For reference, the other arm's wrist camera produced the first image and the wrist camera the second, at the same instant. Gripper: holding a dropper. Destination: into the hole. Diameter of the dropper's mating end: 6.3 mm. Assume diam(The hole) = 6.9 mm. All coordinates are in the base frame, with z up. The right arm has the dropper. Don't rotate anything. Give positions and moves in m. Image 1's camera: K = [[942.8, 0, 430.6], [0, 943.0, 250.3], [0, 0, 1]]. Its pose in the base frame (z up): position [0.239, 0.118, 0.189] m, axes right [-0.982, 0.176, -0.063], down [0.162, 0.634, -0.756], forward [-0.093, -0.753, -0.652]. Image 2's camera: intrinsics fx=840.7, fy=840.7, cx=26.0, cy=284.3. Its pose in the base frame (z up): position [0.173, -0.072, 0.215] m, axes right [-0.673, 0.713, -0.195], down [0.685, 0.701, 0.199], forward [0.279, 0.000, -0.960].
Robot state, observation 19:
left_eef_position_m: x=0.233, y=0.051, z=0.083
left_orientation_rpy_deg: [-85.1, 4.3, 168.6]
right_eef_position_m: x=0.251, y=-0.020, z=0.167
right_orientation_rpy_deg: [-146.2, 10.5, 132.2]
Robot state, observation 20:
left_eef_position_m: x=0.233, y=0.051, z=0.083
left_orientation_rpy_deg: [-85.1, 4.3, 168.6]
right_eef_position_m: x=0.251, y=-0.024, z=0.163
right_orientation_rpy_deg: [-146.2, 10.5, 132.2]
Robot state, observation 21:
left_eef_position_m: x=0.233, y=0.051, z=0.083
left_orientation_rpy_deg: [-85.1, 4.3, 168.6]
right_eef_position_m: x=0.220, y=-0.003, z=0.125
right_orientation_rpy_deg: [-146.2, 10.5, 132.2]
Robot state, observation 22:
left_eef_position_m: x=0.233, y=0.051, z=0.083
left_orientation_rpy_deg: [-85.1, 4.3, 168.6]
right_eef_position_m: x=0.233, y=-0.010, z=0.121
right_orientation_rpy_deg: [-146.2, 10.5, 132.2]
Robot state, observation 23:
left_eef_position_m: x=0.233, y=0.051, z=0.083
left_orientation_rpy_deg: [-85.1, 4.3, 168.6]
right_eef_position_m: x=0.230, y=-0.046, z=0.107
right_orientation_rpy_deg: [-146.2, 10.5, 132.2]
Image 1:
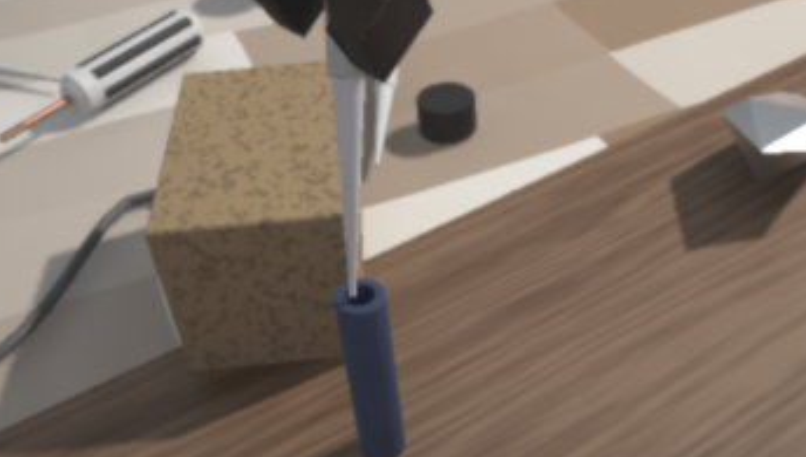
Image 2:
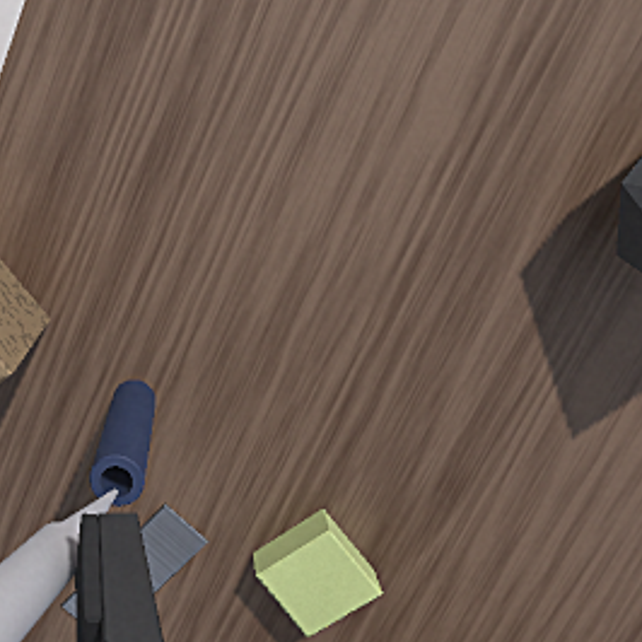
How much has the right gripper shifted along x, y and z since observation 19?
x=-0.021, y=-0.026, z=-0.060
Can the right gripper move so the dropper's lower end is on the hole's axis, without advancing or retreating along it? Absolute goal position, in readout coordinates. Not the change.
x=0.229, y=-0.047, z=0.107
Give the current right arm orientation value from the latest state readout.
[-146.2, 10.5, 132.2]
